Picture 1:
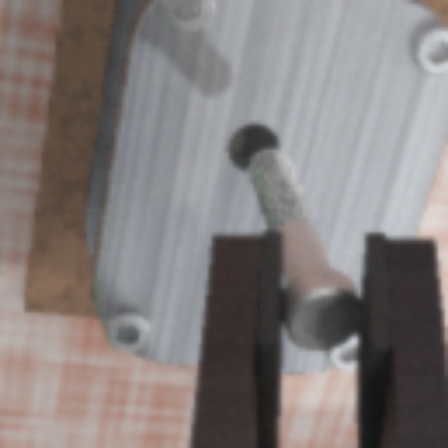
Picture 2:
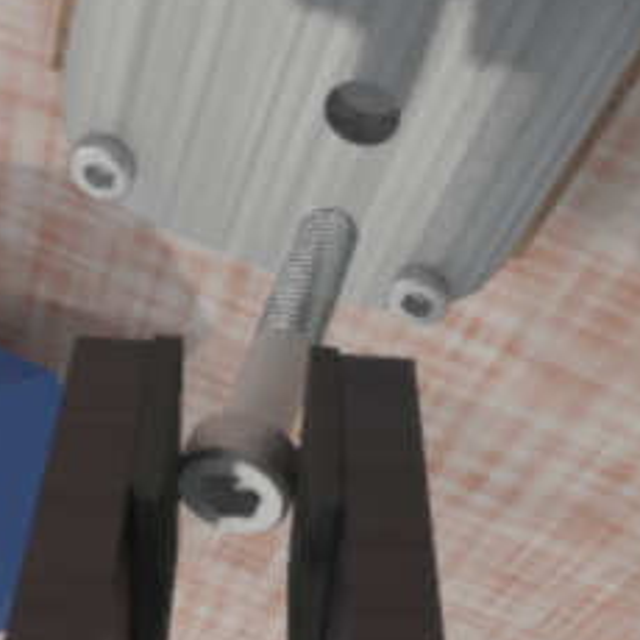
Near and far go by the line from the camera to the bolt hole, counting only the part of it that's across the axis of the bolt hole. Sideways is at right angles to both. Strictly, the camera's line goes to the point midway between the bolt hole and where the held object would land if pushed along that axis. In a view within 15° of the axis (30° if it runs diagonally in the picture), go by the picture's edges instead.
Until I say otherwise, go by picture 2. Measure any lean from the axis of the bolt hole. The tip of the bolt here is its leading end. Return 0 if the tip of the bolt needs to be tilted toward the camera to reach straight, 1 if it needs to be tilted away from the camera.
0

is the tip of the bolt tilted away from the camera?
yes

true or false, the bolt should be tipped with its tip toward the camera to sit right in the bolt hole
true

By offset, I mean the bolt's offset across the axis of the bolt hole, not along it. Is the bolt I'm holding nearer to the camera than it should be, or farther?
It's farther than it should be.
